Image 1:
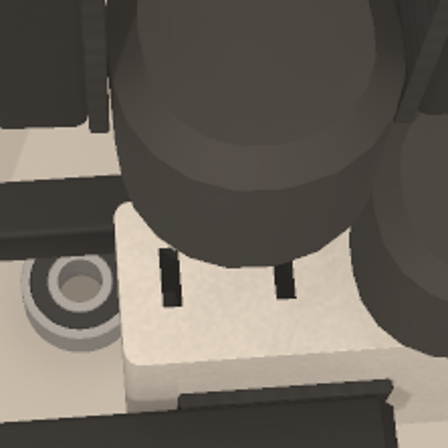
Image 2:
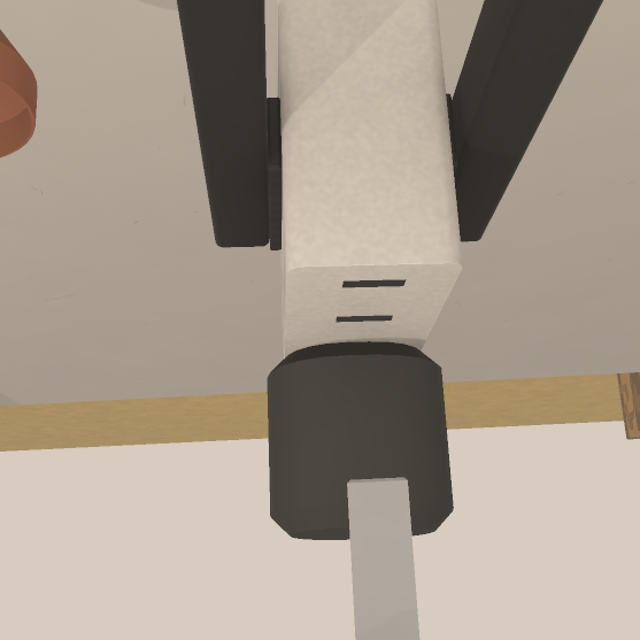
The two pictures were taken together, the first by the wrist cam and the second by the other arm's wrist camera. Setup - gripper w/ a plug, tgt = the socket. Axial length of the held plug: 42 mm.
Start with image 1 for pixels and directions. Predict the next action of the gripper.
Roll the plug 6 deg clockwise, as seen from its tail end. Then guide it straight in.
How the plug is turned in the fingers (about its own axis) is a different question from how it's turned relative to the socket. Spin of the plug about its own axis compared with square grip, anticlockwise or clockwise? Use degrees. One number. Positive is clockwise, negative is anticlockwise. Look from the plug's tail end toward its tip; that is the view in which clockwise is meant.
-8
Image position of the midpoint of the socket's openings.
(226, 273)
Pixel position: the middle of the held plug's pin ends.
(237, 210)
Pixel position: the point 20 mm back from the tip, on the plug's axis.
(244, 134)
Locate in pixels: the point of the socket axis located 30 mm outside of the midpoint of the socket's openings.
(241, 179)
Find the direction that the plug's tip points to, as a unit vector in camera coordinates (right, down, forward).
[0.01, 0.33, 0.94]
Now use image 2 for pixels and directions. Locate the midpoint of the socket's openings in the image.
(368, 302)
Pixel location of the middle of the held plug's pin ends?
(377, 488)
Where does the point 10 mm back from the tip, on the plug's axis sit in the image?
(383, 582)
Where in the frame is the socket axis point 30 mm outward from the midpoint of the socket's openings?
(384, 563)
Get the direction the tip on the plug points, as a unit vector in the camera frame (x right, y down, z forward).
[-0.03, -0.94, 0.35]
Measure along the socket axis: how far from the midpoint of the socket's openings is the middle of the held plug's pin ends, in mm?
21.9 mm
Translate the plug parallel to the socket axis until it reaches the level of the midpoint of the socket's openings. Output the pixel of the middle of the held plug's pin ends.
(366, 302)
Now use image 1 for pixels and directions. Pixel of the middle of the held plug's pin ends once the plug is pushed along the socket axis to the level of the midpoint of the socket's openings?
(227, 275)
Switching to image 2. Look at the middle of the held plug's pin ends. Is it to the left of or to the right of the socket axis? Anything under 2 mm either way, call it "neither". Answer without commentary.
neither
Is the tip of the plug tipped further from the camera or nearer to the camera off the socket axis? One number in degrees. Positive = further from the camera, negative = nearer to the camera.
1
